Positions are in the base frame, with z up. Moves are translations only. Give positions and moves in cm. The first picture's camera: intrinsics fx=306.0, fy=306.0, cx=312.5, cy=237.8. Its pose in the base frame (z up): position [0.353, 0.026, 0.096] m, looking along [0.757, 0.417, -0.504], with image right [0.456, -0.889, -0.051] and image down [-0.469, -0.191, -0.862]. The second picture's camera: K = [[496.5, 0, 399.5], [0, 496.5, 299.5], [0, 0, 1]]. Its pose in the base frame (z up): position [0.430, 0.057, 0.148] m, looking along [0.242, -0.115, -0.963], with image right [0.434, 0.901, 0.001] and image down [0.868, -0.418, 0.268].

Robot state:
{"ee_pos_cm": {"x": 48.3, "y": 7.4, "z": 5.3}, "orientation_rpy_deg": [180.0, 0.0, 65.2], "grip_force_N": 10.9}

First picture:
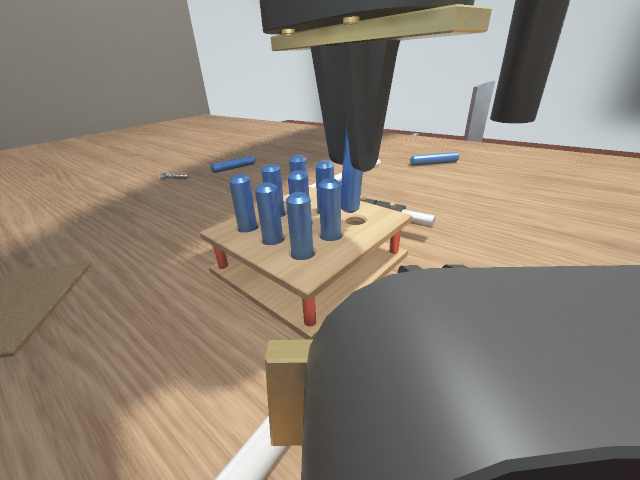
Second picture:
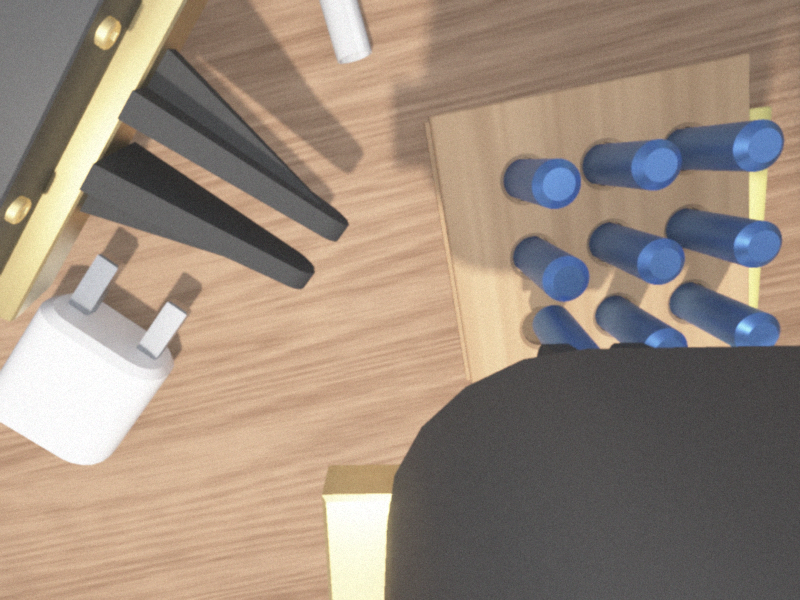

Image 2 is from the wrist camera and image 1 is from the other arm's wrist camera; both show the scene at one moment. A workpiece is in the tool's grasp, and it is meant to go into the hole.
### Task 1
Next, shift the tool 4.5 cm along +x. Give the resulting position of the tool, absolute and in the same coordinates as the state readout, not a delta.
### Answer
{"x": 52.8, "y": 7.4, "z": 5.3}
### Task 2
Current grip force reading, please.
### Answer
10.9 N
